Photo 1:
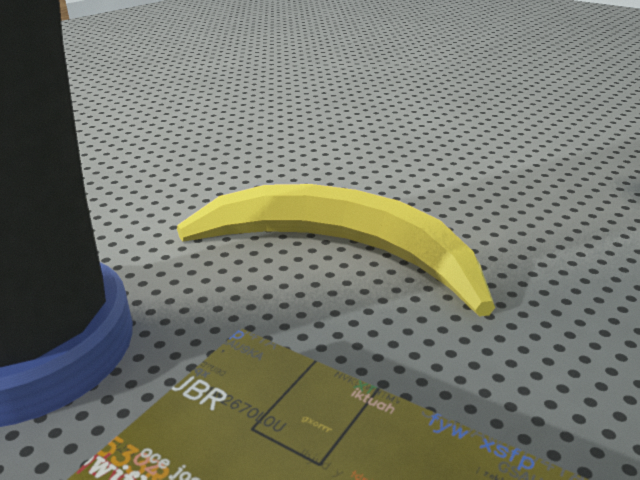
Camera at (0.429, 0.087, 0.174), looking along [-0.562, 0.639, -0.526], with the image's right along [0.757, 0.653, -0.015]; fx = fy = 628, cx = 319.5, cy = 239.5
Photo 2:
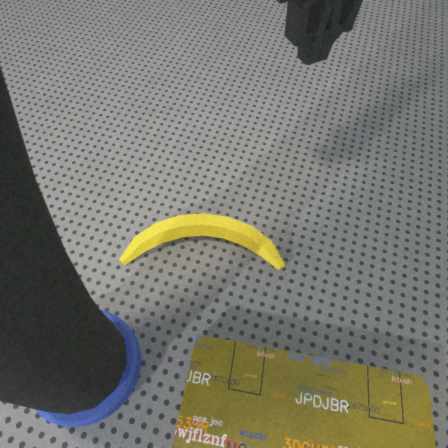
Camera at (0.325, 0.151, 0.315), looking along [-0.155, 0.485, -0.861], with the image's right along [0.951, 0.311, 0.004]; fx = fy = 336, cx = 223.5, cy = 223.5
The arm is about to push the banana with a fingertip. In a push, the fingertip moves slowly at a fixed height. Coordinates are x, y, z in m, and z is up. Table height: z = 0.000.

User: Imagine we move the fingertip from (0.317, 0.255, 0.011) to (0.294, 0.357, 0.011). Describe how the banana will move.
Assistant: It slides, and turns counterclockwise by about 45° (seen from above).
